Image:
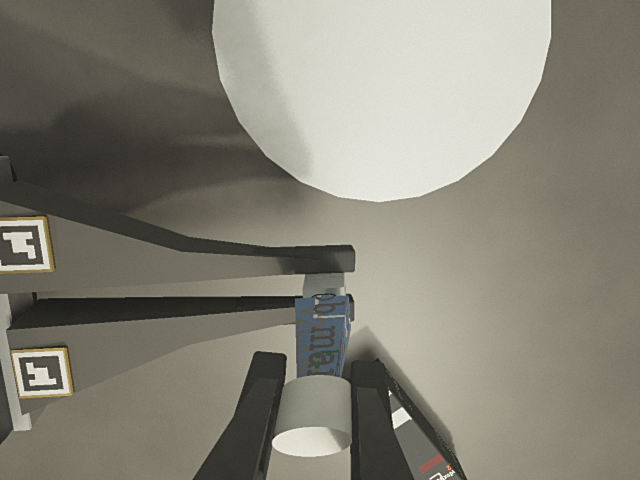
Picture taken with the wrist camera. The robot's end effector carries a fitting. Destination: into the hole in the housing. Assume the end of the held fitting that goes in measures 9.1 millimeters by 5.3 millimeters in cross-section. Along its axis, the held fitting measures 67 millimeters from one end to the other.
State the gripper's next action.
It's lined up and straight, so guide it straight in.

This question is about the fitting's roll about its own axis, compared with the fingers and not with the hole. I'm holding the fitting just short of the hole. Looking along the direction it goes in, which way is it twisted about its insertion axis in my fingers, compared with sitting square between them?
Counterclockwise

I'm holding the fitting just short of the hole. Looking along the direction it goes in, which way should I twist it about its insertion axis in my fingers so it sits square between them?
Clockwise

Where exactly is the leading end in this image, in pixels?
(324, 302)

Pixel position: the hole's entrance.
(324, 302)

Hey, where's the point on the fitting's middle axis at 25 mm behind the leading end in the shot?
(320, 339)

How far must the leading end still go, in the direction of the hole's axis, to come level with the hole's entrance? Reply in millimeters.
0.2 mm

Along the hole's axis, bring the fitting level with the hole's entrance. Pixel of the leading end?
(324, 302)
